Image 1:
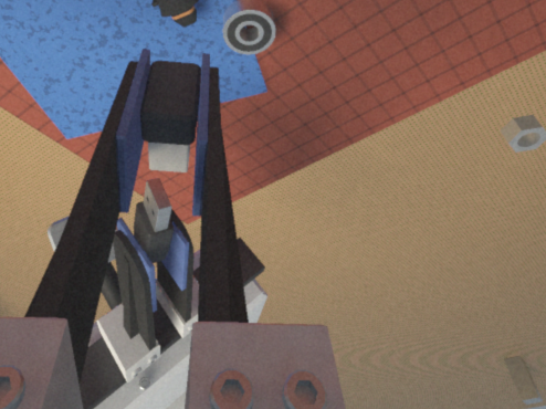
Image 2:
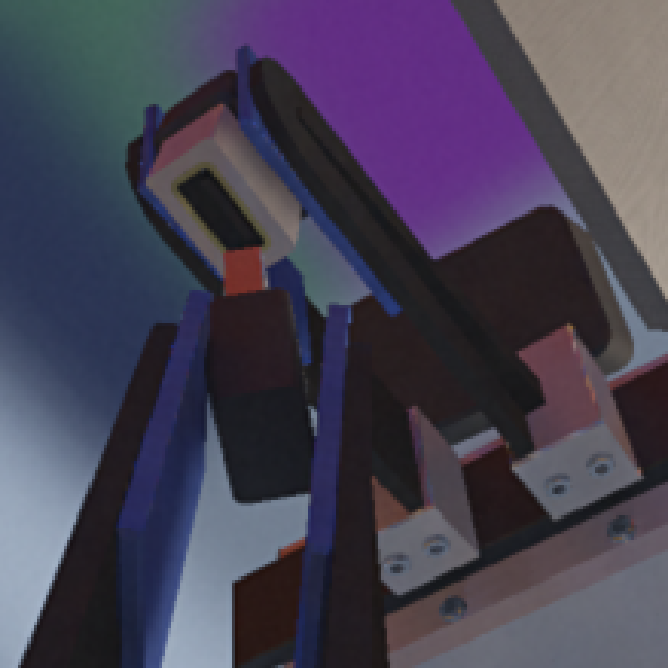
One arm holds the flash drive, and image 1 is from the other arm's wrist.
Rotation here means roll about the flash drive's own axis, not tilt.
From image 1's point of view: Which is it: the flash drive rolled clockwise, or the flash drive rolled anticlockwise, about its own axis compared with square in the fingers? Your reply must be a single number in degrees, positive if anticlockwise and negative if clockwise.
-13
